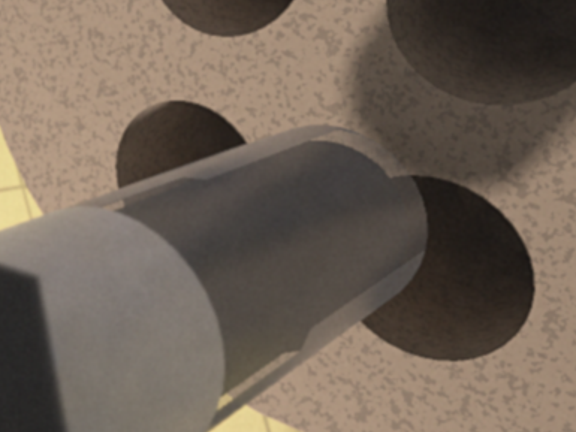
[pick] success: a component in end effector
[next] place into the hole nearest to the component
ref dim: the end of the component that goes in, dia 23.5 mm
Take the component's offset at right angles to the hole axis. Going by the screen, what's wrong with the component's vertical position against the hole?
It's high
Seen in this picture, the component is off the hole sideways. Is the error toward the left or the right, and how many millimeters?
Toward the left, 9 mm
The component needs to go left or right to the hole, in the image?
Right
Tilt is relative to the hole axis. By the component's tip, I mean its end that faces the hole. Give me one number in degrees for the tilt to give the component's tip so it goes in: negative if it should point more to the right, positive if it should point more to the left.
-3°
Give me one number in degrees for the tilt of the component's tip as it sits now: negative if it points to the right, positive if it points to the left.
+3°
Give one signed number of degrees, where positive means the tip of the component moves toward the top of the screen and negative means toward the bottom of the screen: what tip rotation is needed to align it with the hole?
4
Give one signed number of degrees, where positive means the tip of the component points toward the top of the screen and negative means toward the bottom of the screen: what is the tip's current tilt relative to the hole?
-4
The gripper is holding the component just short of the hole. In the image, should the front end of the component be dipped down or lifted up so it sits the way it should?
up
